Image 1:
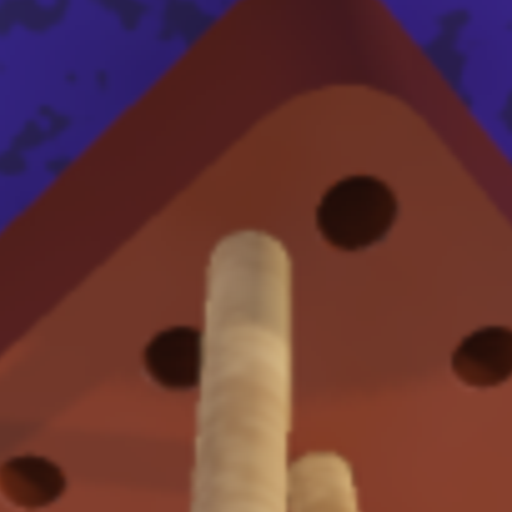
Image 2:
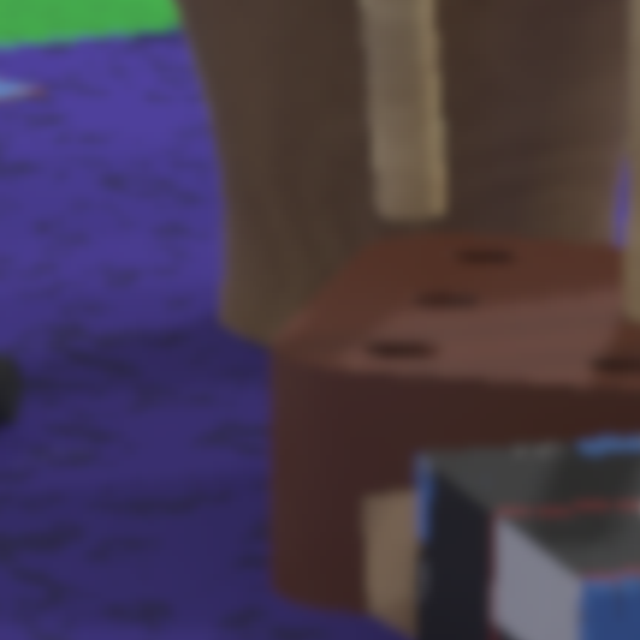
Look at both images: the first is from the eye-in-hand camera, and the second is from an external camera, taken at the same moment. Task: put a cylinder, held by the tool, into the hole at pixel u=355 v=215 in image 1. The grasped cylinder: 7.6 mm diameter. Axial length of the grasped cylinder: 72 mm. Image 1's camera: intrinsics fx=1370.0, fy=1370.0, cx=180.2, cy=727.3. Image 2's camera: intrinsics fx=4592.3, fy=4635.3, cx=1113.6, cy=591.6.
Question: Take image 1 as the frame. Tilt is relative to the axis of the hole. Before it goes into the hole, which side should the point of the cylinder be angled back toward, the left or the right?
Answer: It should be angled back toward the left.

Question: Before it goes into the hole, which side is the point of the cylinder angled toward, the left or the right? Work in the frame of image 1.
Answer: It's angled toward the right.

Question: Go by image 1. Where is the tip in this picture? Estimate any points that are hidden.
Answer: (249, 267)

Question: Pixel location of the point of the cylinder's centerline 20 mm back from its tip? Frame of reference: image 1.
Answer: (243, 397)

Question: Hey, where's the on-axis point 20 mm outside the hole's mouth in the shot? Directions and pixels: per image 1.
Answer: (386, 332)

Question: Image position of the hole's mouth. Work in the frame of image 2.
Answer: (483, 255)

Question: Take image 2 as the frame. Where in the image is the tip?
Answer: (412, 209)

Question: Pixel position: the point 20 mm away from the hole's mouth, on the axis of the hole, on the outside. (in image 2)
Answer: (486, 81)

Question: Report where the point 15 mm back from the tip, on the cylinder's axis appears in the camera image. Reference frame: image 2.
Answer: (402, 78)

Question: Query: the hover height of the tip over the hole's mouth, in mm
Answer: 6.7 mm

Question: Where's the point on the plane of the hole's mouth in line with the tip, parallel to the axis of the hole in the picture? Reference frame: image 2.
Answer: (411, 267)

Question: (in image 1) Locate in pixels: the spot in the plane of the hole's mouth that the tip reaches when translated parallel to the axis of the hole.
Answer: (243, 230)

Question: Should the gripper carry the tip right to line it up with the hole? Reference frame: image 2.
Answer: yes

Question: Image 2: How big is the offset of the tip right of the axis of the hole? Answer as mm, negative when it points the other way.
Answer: -8.2

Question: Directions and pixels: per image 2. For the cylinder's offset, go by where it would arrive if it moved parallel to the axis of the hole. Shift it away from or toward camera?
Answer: Away
